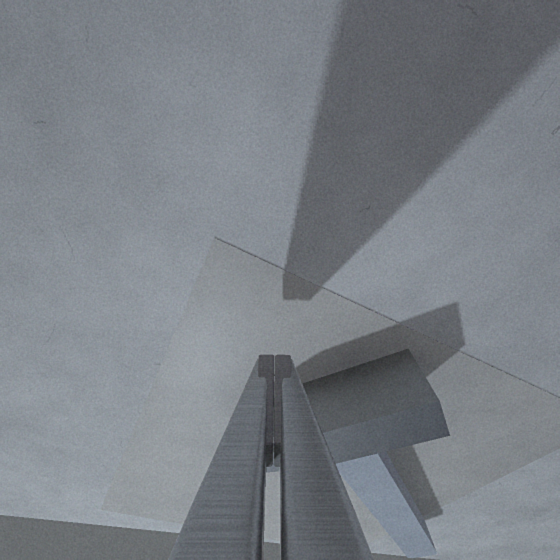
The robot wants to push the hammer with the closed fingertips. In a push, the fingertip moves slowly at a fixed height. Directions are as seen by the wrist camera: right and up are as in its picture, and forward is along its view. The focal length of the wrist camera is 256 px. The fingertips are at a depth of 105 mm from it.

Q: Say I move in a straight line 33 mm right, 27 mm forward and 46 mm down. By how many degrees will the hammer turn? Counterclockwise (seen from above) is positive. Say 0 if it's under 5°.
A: 0

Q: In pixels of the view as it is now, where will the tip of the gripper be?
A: [340, 436]
